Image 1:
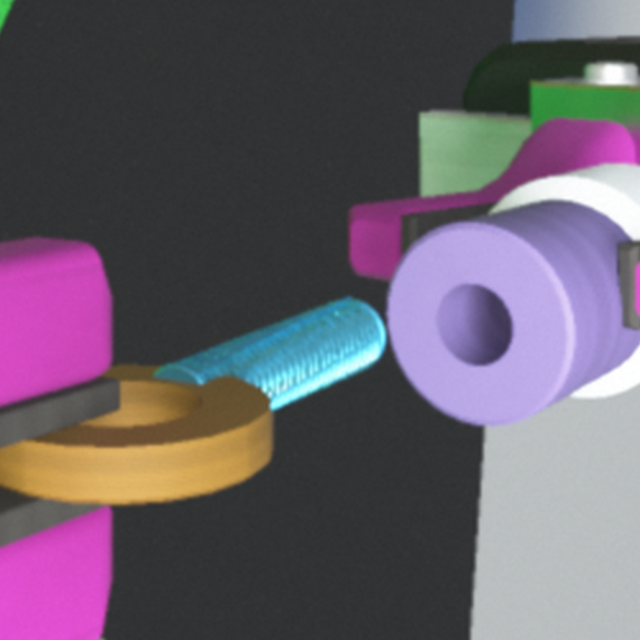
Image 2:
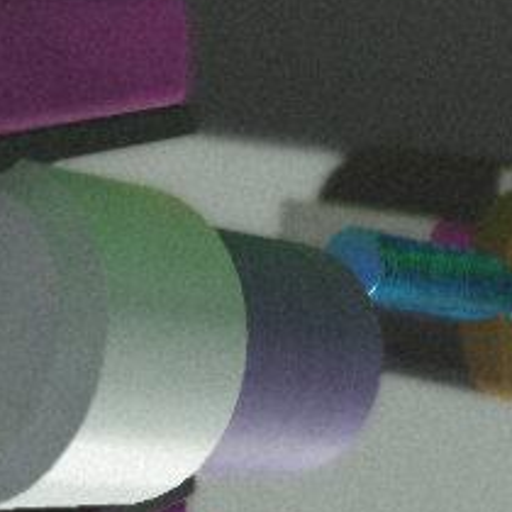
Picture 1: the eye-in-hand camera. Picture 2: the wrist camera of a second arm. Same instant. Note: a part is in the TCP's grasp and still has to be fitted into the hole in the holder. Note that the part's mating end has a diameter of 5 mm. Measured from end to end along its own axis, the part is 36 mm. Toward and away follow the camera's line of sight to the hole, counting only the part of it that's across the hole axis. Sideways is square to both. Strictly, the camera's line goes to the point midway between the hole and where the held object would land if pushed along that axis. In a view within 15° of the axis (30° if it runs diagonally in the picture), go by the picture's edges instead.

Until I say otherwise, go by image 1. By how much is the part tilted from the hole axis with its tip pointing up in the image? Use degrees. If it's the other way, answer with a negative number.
1
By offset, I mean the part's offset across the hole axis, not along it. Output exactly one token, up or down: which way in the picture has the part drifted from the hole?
up
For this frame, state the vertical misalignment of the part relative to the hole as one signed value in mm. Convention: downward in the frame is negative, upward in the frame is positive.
+2.3 mm
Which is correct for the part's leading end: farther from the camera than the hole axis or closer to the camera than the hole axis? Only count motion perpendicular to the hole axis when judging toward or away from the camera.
farther
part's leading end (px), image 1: (354, 333)
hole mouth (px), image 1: (474, 324)
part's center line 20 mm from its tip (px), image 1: (193, 399)
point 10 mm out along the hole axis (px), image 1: (408, 350)
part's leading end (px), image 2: (351, 262)
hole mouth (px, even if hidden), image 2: (289, 354)
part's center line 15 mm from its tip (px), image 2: (456, 282)
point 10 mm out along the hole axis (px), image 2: (366, 361)
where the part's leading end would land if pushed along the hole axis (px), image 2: (308, 254)
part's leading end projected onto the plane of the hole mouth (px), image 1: (392, 319)
